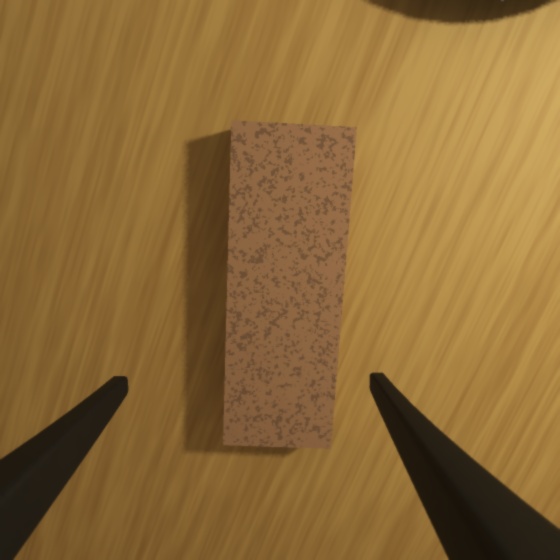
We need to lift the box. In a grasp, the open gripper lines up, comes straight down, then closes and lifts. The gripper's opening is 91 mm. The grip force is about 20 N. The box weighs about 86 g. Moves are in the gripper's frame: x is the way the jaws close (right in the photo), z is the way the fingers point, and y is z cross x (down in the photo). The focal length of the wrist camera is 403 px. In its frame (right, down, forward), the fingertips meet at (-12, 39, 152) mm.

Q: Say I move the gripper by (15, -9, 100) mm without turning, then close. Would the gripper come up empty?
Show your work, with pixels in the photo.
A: Open fingertips: (209, 297) and (357, 296)
Their height above the table: 21 mm
Way in: clear.
The fingers overlap it by 3 mm from their tips.
Width at the pads: 70 mm
Once gripped, the pads press on it head-on.
Weight: about 86 g
Center of mass: (284, 293), 2 mm horizontally from the middle of where it's gripped
The pads can hold that.
Answer: No.
